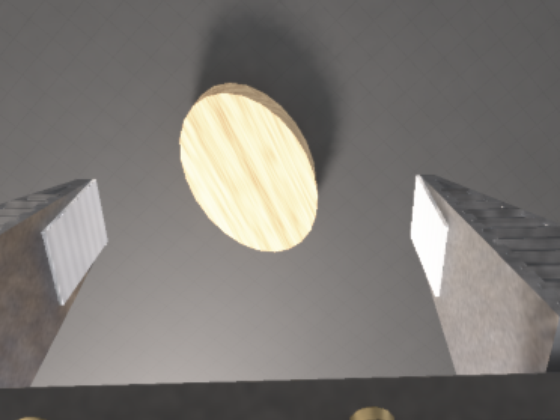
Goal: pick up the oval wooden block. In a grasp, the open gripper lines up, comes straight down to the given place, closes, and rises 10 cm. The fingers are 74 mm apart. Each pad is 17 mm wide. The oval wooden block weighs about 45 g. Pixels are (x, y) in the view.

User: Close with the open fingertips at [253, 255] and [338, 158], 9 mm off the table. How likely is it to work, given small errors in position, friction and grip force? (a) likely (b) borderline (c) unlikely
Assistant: b
